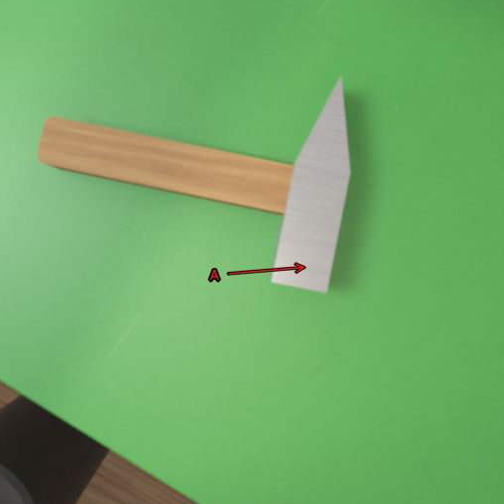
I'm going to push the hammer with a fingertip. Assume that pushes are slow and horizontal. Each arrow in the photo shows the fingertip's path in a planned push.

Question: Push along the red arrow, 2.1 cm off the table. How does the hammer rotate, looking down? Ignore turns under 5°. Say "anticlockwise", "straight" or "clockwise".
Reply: anticlockwise
